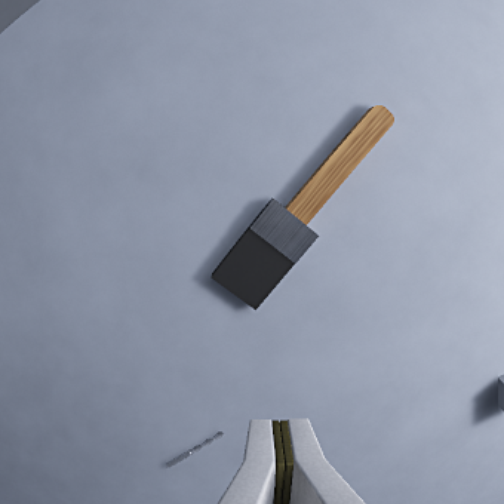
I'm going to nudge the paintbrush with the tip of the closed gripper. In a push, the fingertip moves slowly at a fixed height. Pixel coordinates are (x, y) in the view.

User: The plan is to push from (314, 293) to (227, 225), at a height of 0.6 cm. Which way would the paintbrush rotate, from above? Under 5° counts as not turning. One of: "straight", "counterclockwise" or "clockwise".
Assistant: clockwise
